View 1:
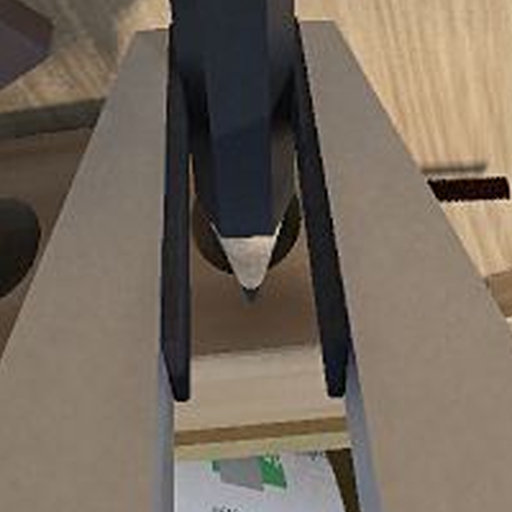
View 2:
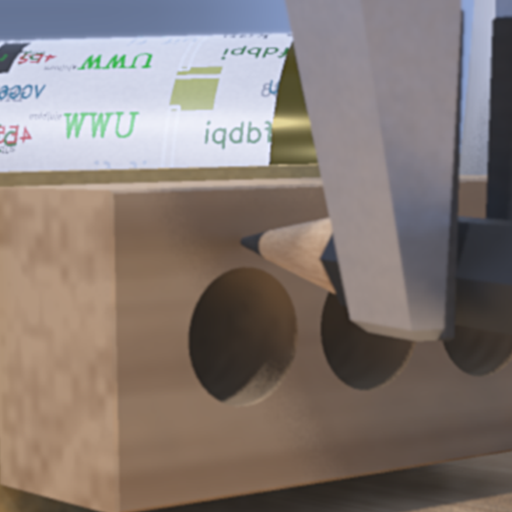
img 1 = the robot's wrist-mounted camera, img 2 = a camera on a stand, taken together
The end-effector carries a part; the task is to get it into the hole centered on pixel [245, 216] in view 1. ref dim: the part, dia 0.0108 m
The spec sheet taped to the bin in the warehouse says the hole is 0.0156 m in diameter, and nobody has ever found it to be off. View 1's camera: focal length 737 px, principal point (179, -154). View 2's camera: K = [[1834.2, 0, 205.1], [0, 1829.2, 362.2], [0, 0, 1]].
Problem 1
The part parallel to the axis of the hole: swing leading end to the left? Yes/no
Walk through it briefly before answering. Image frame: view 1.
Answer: Leading end at (251, 297)
30 mm back along its center line: (242, 160)
If it were straight, that would be at (203, 171)
The difference has a component of 40.5 px to the right
At about 9.62 px/mm, that's 40.5 / 9.62 = 4.2 mm
Its tail end leans asin(4.2 / 30) = 8° that way, so its leading end points to the left
Answer: no
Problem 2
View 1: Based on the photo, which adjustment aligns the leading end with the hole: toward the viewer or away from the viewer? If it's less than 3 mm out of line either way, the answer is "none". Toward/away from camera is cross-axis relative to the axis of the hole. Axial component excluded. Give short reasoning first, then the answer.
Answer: View 1: leading end at (251, 297), hole at (245, 216)
View 2: leading end at (244, 241), hole at (244, 336)
Let g be the gap along the axis, d the offset away from view 1's camera, and s the offset to the right in view 1
s ≈ -2.9 mm
In view 1 it looks -8.9 mm out along the axis: 0.48 g + 0.88 d + 0.02 s = -8.9
In view 2 it looks -10.4 mm across the axis (down is positive): 0.9 d + 0.43 s = -10.4
Solving: g = 0.2 mm, d = -10.2 mm
Answer: away
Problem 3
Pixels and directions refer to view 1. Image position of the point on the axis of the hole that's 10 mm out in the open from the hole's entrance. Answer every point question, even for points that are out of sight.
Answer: (232, 177)
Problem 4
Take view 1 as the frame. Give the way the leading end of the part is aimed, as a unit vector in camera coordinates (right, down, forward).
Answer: [0.09, 0.82, 0.56]
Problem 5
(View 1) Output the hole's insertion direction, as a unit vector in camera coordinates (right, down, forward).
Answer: [0.22, 0.79, 0.57]
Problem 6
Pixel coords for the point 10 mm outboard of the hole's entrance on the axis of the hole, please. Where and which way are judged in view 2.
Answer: (302, 343)
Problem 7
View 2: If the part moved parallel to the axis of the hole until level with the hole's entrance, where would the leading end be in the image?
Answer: (243, 241)
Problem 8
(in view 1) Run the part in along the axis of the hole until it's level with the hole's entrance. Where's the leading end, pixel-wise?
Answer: (252, 298)
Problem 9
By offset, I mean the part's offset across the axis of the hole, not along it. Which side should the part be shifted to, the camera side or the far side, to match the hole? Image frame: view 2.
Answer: The far side, 1.4 mm.
